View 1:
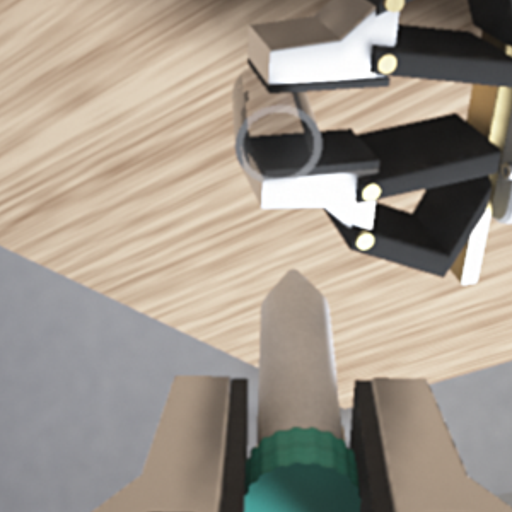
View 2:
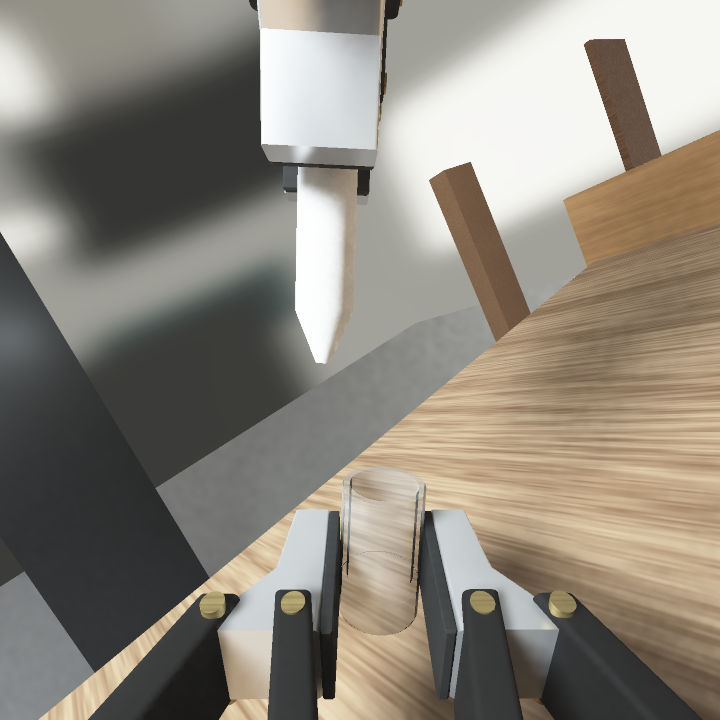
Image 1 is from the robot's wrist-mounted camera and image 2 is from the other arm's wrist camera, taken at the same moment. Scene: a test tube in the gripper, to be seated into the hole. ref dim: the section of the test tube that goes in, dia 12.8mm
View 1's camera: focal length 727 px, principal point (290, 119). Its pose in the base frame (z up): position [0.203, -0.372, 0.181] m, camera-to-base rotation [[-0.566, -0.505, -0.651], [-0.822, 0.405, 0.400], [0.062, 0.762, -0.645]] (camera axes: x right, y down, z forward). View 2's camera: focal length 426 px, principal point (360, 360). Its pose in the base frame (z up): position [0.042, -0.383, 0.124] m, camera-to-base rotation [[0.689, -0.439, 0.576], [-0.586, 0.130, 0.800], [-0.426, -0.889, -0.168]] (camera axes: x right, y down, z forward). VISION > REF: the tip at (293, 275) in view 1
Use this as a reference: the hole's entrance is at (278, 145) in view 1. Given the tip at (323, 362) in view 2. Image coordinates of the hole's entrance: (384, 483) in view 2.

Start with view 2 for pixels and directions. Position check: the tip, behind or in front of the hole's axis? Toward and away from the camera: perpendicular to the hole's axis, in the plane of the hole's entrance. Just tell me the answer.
in front
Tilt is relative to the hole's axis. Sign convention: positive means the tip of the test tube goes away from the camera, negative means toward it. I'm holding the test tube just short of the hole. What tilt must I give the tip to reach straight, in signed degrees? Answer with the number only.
5
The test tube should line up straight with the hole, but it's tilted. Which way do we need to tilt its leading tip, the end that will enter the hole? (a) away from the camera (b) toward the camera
a
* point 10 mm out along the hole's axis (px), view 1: (282, 164)
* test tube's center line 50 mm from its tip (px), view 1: (301, 484)
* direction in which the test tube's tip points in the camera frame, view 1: [-0.02, -0.38, 0.93]
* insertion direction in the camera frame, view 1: [-0.10, -0.38, 0.92]
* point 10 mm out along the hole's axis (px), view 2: (386, 444)
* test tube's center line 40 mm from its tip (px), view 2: (327, 178)
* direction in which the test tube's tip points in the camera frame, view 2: [-0.03, 0.99, 0.10]
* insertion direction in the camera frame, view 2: [-0.04, 0.98, 0.18]
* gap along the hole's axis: 29.5 mm
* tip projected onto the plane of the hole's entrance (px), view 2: (319, 484)
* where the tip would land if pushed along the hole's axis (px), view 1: (280, 204)
